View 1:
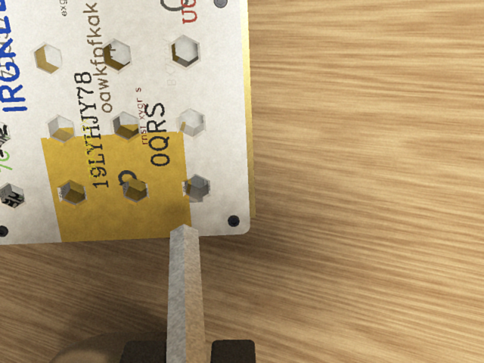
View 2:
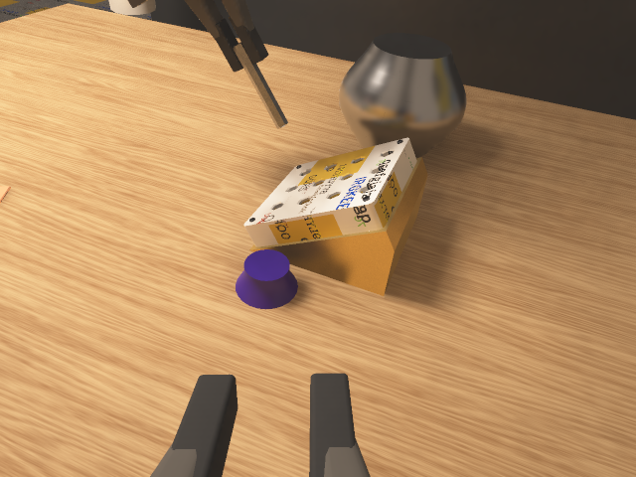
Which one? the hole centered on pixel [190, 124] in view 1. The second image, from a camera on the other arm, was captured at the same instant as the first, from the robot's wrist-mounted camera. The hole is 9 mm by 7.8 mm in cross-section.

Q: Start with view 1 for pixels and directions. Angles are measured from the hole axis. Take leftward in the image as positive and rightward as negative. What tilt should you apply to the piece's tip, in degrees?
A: -6°
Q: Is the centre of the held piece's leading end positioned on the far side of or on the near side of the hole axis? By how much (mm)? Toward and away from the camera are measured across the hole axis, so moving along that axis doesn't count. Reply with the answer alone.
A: 19.6 mm to the far side
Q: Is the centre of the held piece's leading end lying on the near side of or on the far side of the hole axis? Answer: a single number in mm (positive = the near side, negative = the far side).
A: -19.6
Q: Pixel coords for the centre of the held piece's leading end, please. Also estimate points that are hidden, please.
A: (184, 237)
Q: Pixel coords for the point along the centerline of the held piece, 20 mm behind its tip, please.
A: (185, 280)
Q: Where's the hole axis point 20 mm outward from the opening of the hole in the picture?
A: (185, 145)
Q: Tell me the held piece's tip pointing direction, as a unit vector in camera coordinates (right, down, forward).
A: [-0.10, -0.42, 0.90]
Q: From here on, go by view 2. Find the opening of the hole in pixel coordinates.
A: (292, 188)
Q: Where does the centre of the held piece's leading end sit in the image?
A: (282, 126)
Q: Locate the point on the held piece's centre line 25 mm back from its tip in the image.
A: (264, 91)
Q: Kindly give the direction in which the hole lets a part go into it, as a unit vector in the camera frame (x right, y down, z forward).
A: [0.40, 0.81, 0.43]
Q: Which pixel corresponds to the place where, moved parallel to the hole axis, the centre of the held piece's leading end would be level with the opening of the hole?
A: (305, 173)
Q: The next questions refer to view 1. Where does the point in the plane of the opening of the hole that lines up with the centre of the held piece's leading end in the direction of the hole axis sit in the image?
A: (194, 183)
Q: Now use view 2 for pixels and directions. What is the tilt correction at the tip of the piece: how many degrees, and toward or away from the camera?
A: 5° away from the camera
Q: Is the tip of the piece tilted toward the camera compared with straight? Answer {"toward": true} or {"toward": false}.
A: {"toward": true}
